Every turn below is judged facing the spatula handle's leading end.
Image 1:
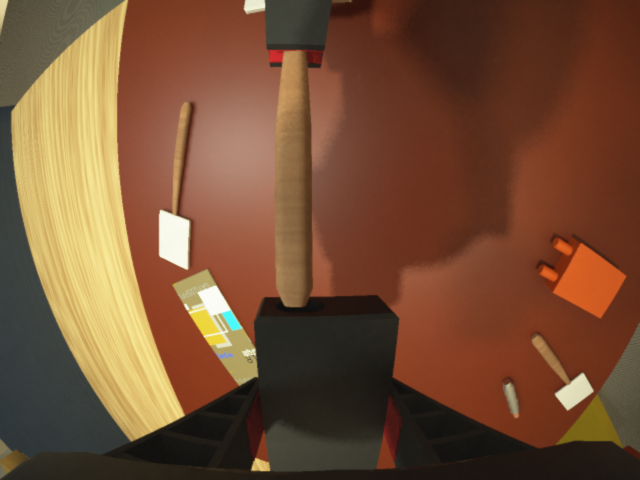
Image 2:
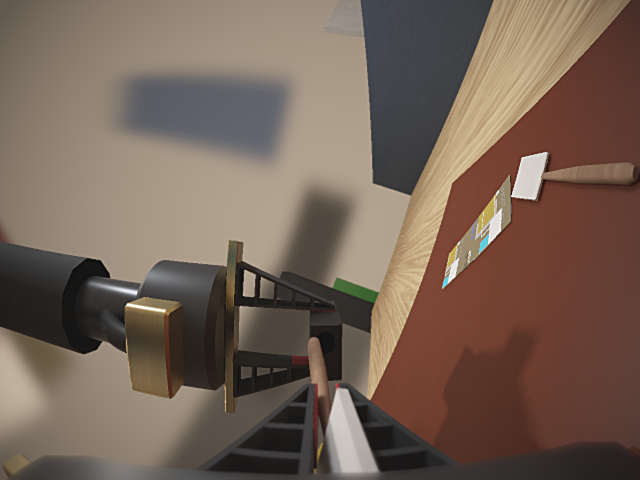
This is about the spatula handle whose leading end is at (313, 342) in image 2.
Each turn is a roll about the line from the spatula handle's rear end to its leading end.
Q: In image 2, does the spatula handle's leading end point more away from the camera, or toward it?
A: away
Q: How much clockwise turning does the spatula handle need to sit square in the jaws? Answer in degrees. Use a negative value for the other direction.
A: +11
